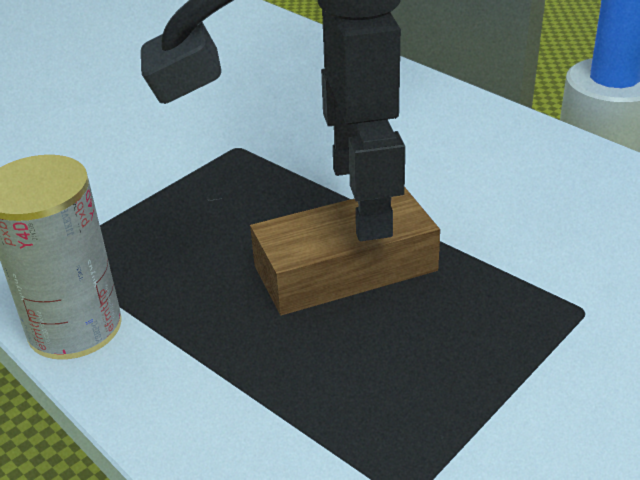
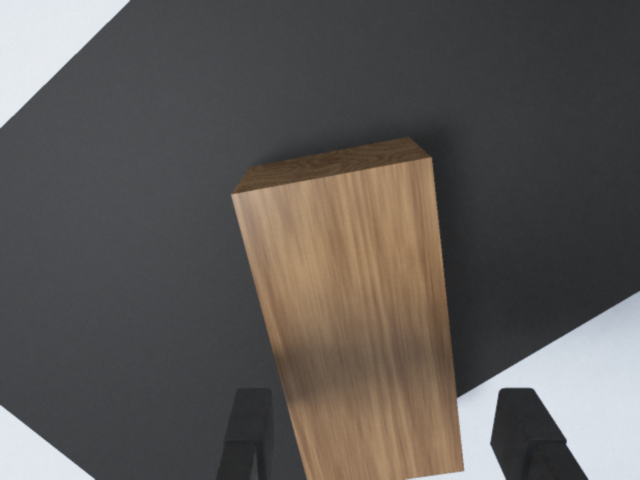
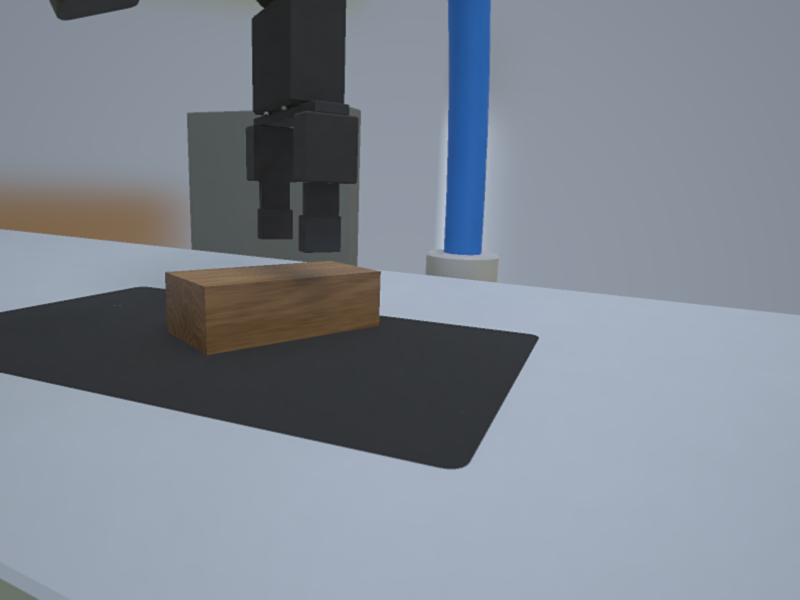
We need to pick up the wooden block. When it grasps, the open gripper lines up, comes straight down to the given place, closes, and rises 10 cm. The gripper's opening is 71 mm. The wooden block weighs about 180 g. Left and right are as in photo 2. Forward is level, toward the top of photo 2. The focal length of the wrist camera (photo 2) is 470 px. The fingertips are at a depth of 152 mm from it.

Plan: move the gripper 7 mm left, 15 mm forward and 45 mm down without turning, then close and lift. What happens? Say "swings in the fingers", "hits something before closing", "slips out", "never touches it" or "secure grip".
secure grip

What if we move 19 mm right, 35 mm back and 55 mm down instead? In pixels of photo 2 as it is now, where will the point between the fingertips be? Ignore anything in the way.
(405, 392)

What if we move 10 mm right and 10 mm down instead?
(408, 396)
